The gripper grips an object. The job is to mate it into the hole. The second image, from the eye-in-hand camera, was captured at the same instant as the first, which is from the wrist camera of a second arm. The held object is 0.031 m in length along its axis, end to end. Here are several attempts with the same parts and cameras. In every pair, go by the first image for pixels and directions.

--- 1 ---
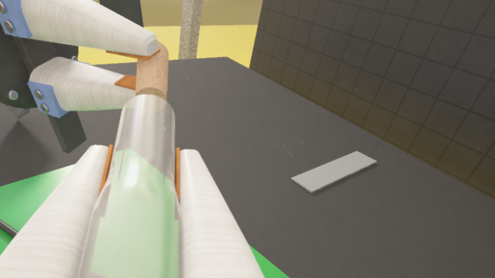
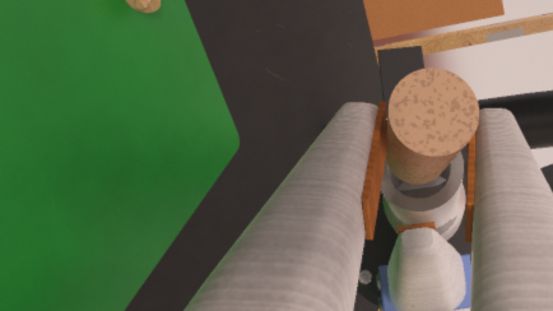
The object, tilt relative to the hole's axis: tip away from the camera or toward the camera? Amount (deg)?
away, 6.5°
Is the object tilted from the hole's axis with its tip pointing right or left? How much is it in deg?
right, 1.9°
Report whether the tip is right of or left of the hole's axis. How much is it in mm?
right, 0.3 mm
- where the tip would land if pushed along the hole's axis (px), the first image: (149, 118)
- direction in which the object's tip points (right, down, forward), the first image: [0.02, 0.78, -0.62]

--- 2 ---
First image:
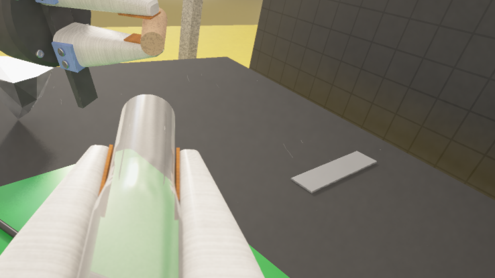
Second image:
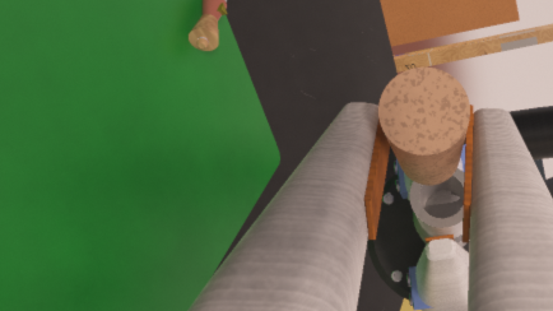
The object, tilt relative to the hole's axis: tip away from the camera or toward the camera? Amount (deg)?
away, 1.1°
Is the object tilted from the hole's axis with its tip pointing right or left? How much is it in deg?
right, 0.2°
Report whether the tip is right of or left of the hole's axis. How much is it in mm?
left, 1.7 mm
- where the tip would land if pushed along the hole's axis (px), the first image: (143, 120)
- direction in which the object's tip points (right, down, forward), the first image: [0.00, 0.72, -0.70]

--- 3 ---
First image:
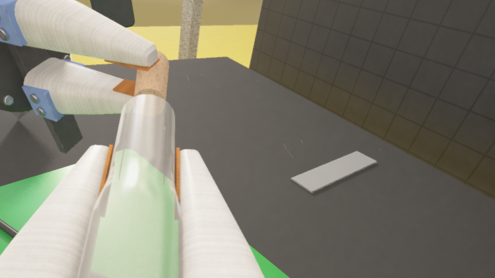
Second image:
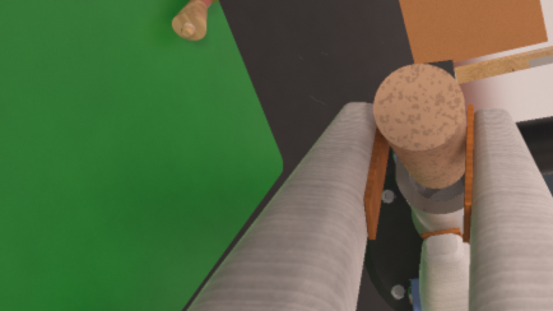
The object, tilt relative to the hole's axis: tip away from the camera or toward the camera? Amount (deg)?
toward, 0.4°
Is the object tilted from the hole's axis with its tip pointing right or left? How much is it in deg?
left, 0.2°
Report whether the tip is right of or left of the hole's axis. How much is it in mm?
left, 0.1 mm
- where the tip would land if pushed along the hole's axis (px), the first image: (147, 117)
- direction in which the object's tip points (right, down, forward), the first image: [0.00, 0.70, -0.71]

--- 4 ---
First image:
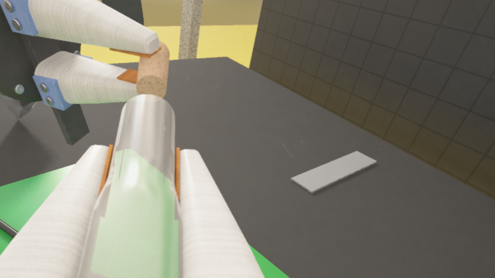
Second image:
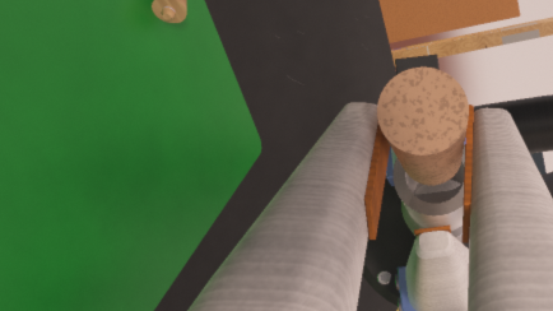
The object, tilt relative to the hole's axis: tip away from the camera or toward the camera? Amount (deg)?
0.0°
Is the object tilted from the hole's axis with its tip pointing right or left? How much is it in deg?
0.0°
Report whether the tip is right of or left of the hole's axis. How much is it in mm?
0.0 mm
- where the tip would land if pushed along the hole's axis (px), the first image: (148, 118)
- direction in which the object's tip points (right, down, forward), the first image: [0.00, 0.70, -0.71]

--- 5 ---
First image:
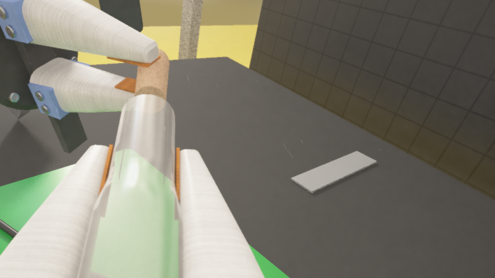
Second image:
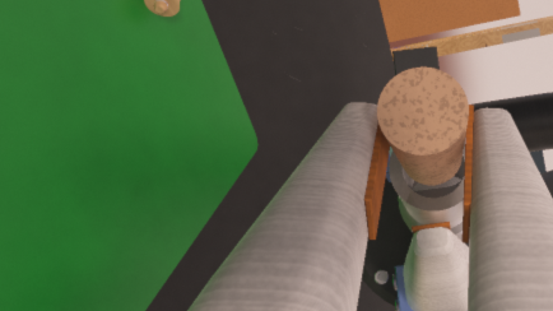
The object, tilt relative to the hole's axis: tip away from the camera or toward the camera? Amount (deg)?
0.0°
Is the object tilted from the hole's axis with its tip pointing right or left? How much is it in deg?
0.0°
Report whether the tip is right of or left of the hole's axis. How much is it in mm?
0.0 mm
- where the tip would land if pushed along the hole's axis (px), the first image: (148, 117)
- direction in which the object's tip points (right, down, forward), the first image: [0.00, 0.70, -0.71]
